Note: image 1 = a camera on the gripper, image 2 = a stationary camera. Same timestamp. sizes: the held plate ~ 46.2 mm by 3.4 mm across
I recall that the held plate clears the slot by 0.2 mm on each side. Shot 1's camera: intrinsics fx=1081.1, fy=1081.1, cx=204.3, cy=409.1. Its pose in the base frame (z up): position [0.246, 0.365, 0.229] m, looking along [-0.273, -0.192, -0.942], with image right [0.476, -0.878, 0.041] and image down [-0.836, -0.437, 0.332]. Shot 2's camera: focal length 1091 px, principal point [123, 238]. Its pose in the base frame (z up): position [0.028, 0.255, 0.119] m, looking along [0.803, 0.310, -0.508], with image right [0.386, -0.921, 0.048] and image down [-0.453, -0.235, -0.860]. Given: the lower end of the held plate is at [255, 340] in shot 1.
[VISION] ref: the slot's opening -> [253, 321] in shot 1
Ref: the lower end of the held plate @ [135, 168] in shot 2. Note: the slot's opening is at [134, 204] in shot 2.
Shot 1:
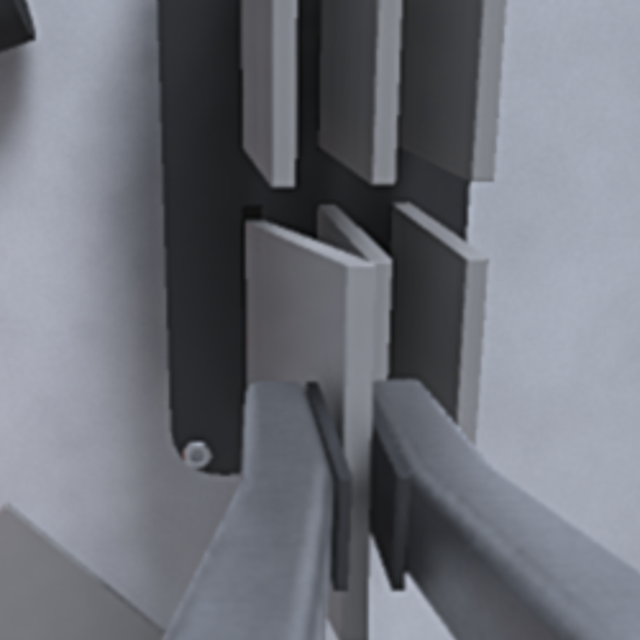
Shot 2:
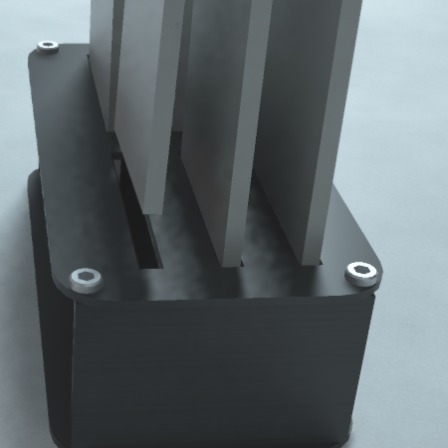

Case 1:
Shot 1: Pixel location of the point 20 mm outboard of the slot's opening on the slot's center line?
[262, 349]
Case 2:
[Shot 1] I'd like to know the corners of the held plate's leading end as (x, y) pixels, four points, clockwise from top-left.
[245, 221], [263, 221], [264, 453], [247, 453]
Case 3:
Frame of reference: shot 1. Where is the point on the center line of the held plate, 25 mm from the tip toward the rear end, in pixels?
[274, 363]
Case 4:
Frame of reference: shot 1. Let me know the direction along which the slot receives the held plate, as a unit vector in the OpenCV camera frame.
[-0.04, -0.33, 0.94]
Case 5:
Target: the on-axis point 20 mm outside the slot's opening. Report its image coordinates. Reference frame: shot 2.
[140, 112]
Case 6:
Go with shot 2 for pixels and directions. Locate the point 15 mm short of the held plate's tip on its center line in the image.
[142, 92]
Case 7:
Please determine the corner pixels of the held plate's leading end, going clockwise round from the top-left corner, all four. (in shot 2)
[113, 129], [129, 129], [161, 215], [142, 214]
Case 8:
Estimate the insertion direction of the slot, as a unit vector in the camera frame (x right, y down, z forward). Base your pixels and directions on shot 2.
[-0.05, 0.86, 0.51]
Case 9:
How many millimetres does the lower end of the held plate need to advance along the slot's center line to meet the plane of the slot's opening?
8.8 mm
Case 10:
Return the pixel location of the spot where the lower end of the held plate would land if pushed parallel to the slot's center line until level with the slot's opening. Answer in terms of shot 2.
[133, 208]
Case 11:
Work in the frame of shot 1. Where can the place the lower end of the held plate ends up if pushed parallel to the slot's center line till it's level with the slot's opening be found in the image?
[251, 328]
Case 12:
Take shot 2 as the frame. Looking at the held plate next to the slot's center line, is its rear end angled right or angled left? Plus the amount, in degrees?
Right, 1.8 degrees
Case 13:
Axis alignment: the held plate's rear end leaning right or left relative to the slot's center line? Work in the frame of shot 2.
Right
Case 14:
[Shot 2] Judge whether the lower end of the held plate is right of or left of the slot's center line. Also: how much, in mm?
Left, 0.2 mm
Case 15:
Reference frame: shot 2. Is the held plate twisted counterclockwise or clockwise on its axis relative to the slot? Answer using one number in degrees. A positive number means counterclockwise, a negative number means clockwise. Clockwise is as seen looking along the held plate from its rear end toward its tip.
-0.5
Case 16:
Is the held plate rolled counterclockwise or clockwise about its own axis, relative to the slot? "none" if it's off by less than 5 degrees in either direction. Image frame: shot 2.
none
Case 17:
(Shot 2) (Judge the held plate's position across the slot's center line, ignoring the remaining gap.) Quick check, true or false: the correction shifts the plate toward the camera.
False
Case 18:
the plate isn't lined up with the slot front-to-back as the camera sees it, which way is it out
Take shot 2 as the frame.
forward, toward the camera
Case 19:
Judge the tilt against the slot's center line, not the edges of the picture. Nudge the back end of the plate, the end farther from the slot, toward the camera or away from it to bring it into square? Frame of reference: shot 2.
Toward the camera
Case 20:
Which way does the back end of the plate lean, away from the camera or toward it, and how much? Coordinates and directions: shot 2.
Away from the camera, 6.7 degrees.
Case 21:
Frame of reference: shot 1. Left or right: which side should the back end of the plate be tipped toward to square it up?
Left
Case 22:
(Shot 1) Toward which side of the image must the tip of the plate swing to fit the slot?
Right
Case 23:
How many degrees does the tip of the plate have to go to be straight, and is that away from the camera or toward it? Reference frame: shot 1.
5.2°, toward the camera
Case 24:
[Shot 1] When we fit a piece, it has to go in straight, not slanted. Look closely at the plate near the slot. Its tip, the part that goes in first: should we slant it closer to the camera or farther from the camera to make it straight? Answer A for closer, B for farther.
A
